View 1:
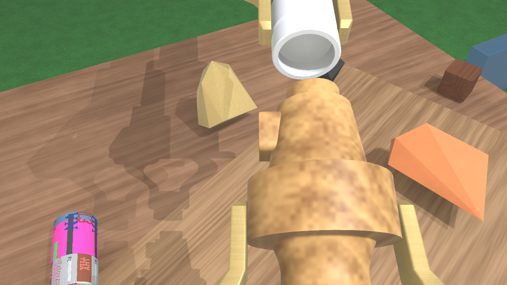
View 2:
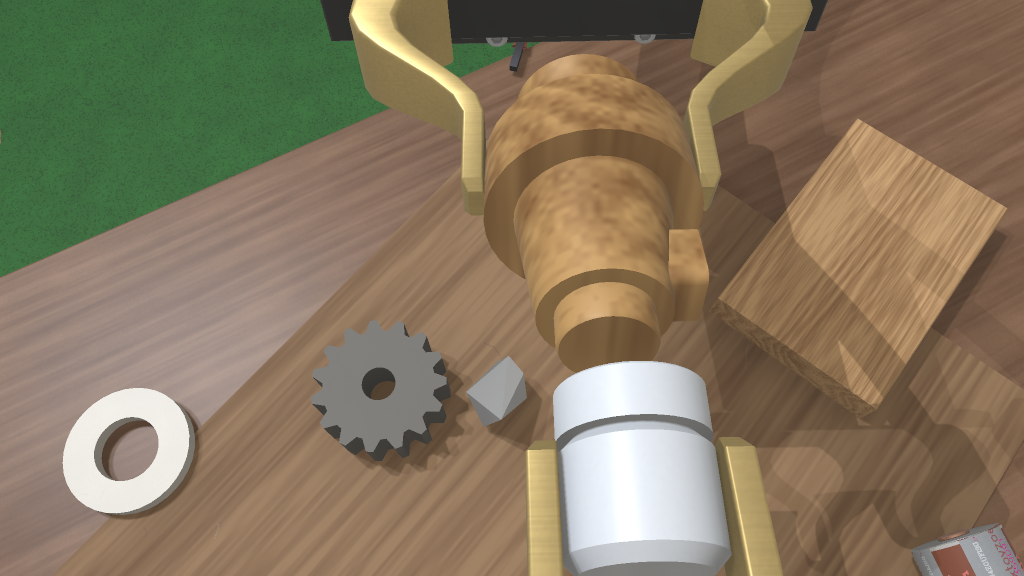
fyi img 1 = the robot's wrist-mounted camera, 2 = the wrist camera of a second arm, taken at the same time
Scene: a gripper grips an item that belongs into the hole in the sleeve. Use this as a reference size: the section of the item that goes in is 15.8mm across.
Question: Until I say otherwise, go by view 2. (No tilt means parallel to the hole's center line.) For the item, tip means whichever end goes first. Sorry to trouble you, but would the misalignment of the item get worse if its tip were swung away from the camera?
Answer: No

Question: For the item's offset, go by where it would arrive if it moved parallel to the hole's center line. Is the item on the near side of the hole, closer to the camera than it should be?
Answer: No

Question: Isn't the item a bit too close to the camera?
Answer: No

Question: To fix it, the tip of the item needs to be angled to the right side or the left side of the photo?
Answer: It needs to be angled to the left side.

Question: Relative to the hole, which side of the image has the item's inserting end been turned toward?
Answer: Right

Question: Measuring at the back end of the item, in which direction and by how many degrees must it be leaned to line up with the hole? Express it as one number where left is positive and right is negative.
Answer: -2°

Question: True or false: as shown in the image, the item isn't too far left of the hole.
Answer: False
